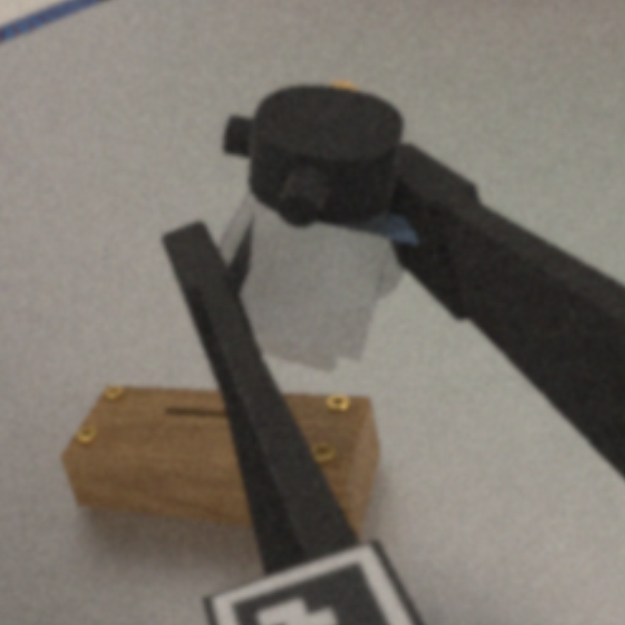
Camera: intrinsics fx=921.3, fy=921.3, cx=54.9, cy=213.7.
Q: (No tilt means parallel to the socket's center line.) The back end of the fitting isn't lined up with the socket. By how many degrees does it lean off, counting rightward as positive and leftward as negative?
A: +12°

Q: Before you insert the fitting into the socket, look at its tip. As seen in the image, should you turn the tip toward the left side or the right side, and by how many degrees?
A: The right side, 12 degrees

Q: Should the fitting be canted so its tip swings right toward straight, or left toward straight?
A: Right

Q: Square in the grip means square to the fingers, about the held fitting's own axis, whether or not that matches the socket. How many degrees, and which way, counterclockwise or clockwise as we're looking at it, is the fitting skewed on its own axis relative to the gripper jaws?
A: 34 degrees clockwise

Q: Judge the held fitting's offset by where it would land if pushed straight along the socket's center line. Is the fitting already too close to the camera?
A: Yes

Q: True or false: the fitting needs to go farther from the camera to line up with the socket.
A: True

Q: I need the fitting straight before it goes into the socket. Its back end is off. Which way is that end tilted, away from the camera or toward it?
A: Toward the camera.

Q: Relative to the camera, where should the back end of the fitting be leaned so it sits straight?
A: Away from the camera

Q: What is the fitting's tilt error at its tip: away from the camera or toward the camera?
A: The tip is off by 16° away from the camera.

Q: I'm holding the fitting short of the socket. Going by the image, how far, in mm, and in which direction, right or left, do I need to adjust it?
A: 24 mm, left

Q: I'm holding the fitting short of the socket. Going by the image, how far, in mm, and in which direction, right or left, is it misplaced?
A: 24 mm, right

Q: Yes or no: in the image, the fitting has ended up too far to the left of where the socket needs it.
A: No
